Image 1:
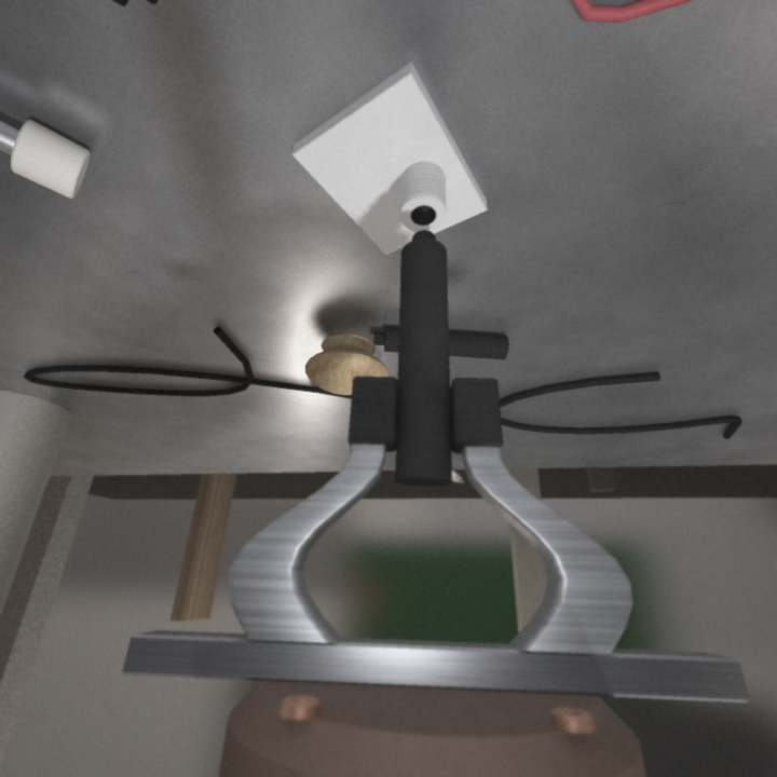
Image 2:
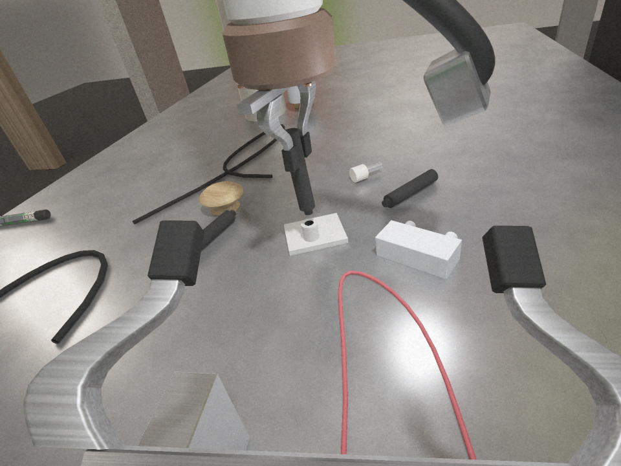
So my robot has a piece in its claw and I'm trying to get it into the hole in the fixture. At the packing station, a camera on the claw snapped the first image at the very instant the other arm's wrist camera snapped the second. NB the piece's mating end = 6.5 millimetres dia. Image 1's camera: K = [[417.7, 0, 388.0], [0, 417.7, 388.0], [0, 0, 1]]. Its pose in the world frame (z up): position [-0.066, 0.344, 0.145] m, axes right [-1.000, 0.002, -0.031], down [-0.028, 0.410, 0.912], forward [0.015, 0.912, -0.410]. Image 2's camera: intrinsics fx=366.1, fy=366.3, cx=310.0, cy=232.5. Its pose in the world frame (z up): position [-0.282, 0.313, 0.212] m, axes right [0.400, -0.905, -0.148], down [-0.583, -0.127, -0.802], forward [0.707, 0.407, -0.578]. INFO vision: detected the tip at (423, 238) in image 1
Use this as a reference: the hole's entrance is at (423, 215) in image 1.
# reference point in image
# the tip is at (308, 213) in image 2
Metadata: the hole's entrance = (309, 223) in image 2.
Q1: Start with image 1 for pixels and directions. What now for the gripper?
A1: Swing the piece's rear end 3 deg closer to the camera, pivoting on its tip. Shift the piece 1.3 mm farther from the camera. Then guide it straight in.
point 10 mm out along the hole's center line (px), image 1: (423, 242)
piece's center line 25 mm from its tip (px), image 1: (423, 317)
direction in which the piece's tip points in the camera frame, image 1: [0.03, -0.93, 0.36]
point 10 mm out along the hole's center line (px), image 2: (307, 212)
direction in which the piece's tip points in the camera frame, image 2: [0.19, 0.81, 0.56]
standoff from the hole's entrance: 9.6 mm
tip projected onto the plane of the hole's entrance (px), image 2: (310, 223)
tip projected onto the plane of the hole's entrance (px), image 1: (423, 212)

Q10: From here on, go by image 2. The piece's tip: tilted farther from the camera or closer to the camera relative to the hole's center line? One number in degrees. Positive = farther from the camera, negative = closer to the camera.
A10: -1
